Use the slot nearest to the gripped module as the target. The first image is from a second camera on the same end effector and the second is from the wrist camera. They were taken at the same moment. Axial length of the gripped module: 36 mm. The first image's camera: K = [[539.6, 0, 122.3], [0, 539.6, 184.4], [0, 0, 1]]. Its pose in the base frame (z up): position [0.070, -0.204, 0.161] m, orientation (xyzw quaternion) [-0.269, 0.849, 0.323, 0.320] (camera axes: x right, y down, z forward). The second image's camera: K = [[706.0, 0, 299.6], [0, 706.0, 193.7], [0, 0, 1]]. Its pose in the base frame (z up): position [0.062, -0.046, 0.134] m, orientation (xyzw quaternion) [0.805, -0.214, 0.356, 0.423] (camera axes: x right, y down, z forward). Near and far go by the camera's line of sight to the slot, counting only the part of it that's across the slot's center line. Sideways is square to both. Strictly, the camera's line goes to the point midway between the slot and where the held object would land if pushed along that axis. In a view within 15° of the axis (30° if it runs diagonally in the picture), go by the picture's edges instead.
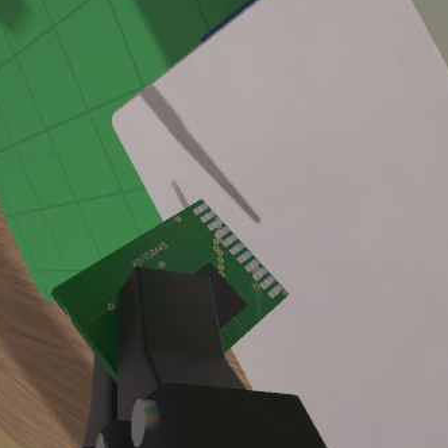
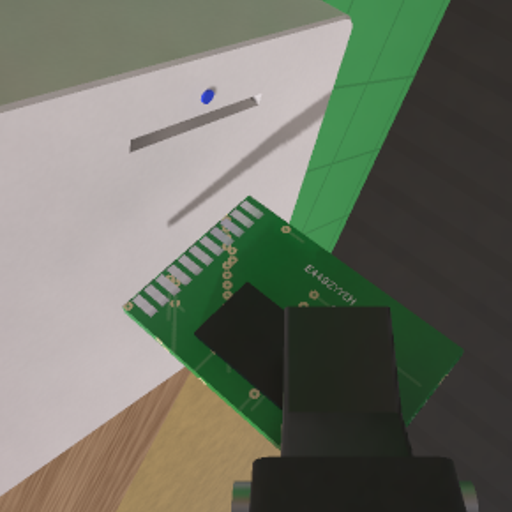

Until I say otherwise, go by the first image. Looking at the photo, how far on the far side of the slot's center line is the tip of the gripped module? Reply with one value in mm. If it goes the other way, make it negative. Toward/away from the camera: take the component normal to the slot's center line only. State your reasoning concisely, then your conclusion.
The first image: tip at (242, 246), slot at (198, 229)
The second image: tip at (189, 250), slot at (201, 120)
Let g be the gap along the axis, d the offset away from the first image's camera, and s the offset downward in the first image
s ≈ 7.8 mm
In the first image it looks -5.0 mm out along the axis: 0.76 g + 0.65 d - 0.03 s = -5.0
In the second image it looks 8.6 mm out along the axis: 0.84 g - 0.42 d - 0.35 s = 8.6
Solving: g = 6.2 mm, d = -14.6 mm
=> -14.6

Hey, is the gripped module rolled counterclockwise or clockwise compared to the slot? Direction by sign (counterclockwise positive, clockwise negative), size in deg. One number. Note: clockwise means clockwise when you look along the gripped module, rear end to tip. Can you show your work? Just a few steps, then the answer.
Across its tip, its midline runs from (200, 200) to (287, 295)
Matched to the slot, that would run from (213, 190) to (272, 302)
So it's rolled about 22° counterclockwise
=> +22

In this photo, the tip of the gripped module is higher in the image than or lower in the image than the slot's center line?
Lower
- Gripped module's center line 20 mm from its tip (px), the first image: (171, 299)
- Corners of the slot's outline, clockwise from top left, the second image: (131, 139), (261, 93), (258, 104), (129, 153)
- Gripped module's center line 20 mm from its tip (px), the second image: (300, 339)
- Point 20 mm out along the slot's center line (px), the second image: (317, 201)
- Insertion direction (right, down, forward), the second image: [-0.75, -0.53, 0.39]
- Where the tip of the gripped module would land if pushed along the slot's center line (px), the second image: (158, 225)
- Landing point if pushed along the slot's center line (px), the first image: (261, 232)

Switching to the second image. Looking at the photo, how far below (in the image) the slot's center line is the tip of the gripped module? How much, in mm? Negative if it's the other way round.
+14.8

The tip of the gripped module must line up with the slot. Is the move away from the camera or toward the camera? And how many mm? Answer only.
7.7 mm toward

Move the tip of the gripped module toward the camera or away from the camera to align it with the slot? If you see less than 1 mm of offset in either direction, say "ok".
Toward
